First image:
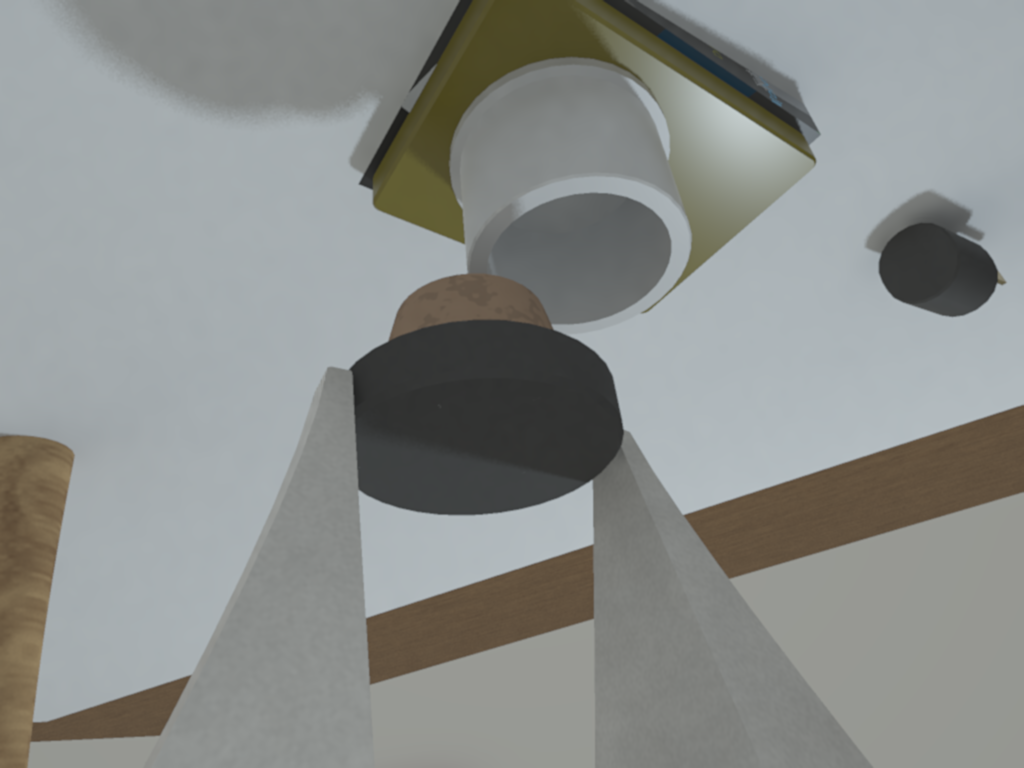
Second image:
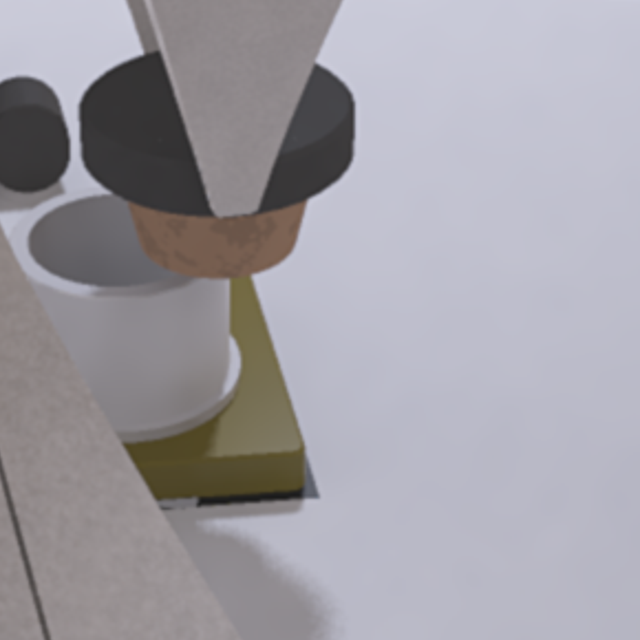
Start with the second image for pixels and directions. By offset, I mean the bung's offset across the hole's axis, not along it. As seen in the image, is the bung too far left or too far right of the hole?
Too far right

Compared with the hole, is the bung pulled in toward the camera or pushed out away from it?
Pulled in

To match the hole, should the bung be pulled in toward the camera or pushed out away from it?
Pushed out

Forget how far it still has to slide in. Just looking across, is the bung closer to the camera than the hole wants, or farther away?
closer
